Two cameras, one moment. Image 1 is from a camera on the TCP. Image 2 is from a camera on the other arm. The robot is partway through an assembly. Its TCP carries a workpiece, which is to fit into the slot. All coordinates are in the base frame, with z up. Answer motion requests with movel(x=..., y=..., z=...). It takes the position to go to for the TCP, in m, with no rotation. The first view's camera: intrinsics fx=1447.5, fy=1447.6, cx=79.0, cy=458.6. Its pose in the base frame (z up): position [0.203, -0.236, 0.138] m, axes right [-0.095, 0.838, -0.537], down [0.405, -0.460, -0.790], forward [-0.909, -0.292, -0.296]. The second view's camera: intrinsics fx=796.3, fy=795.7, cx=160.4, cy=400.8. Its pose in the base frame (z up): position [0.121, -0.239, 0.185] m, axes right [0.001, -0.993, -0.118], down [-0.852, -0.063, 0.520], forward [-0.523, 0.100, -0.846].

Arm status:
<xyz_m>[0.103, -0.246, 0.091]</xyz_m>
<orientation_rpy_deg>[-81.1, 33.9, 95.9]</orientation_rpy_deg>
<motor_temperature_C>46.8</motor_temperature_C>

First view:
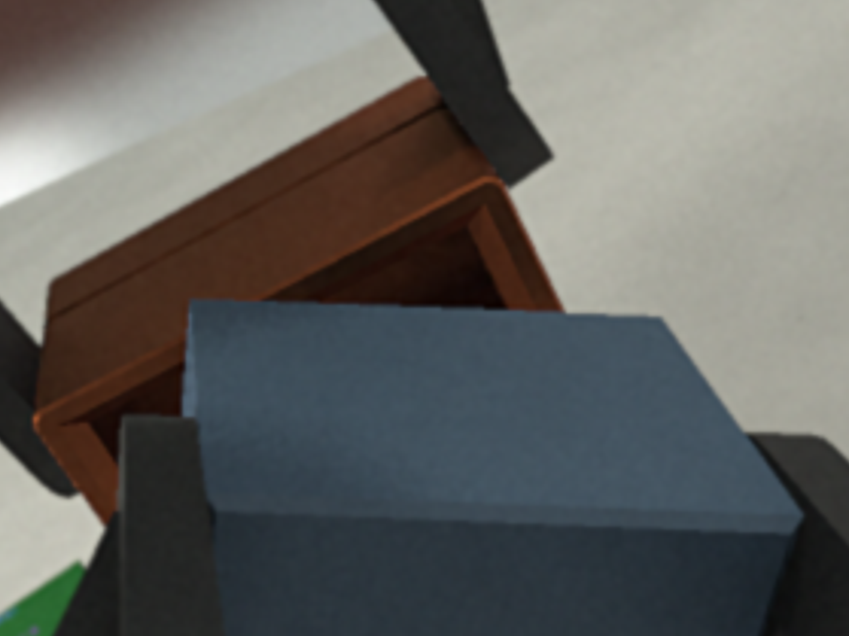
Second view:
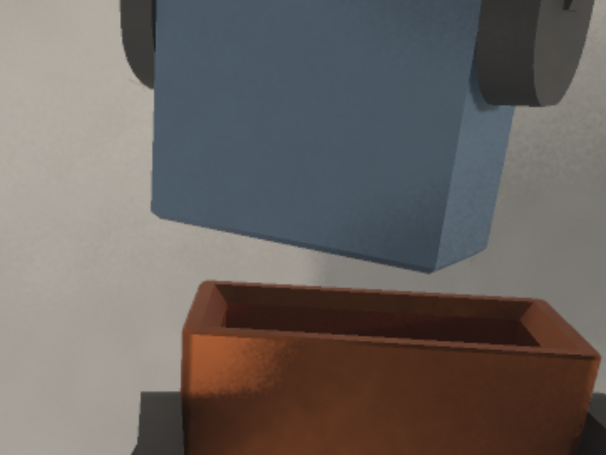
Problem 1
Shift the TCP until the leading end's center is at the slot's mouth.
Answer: movel(x=0.093, y=-0.256, z=0.090)

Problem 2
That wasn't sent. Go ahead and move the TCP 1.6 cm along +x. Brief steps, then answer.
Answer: Now at [0.103, -0.246, 0.091]
Move by [0.016, 0.000, 0.000]
x: 0.103 + 0.016 = 0.119
y: -0.246 + 0.000 = -0.246
z: 0.091 + 0.000 = 0.091
So: movel(x=0.119, y=-0.246, z=0.091)

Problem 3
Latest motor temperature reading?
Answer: 46.8 C
